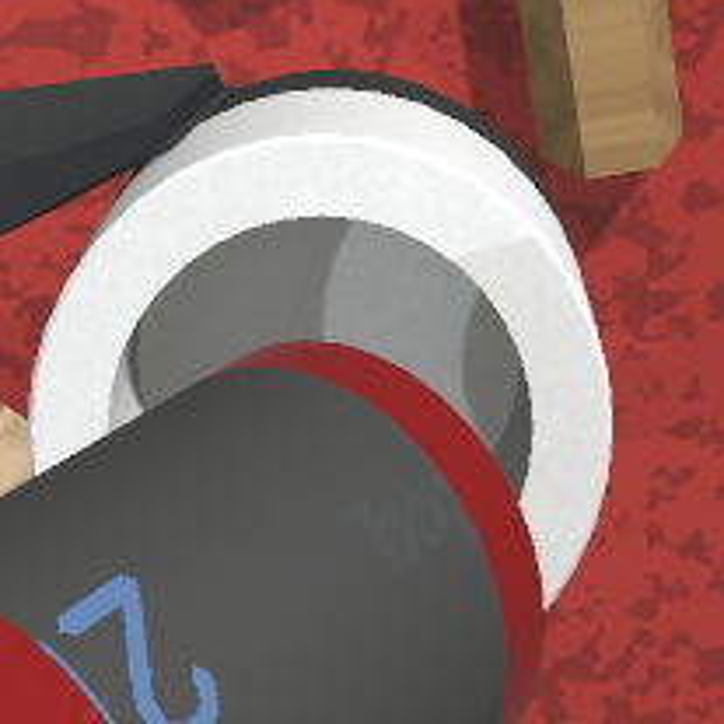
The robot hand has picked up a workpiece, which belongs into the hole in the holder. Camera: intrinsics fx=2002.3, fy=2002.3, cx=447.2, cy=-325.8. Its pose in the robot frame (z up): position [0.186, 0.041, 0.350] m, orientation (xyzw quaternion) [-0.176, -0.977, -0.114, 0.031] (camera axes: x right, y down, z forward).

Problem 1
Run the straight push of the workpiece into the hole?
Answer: No. Swing the workpiece's rear end 29.7° right and 6.2° to the near side, pivoting on its leading end. Move the workpiece 3.4 mm left and 3.4 mm to the near side. Then guide it straight in.
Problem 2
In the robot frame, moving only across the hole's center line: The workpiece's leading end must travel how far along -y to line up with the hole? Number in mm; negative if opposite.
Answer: 4.5
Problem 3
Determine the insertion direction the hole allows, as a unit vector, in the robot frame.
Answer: [0.00, 0.24, -0.97]
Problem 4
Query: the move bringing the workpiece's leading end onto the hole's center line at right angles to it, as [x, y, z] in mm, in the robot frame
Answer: [1.6, -4.5, -1.1]
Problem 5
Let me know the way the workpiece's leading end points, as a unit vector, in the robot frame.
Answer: [-0.49, 0.33, -0.81]
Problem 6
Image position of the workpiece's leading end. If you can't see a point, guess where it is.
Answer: [358, 553]
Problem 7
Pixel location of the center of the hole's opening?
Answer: [320, 428]
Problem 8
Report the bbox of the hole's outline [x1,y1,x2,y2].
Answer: [109, 218, 530, 640]
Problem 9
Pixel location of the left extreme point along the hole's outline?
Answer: [108, 410]
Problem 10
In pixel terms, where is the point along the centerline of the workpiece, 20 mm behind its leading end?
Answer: [178, 698]
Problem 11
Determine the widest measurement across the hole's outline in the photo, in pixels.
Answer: 427 px
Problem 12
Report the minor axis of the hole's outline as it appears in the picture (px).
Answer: 420 px
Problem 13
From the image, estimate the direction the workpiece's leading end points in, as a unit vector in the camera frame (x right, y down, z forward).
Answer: [0.49, -0.04, 0.87]
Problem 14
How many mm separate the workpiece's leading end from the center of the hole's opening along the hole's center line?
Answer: 12.5 mm
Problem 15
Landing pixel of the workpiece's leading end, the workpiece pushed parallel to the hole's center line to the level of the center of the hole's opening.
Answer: [363, 479]
